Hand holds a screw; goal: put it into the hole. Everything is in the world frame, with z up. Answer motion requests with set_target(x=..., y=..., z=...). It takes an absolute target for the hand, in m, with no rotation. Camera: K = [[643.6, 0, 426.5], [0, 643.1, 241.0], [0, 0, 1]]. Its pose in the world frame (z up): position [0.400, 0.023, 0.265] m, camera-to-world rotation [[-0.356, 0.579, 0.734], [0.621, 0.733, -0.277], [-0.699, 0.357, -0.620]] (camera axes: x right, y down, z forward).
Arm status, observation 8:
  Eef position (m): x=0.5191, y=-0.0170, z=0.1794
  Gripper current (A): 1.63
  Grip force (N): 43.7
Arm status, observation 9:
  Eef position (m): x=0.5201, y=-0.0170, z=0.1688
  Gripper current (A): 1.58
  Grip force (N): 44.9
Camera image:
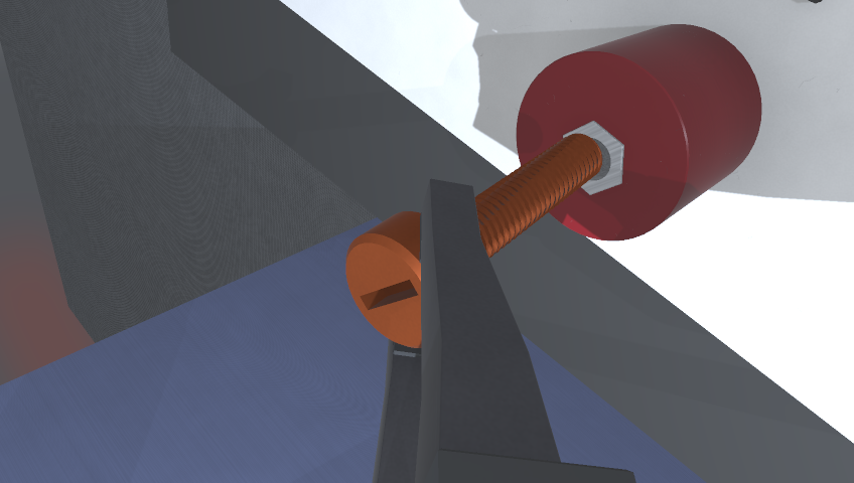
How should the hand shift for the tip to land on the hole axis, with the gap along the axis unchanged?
set_target(x=0.5358, y=-0.0202, z=0.1688)
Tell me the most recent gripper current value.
1.58 A
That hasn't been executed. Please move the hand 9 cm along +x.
set_target(x=0.6101, y=-0.0170, z=0.1688)
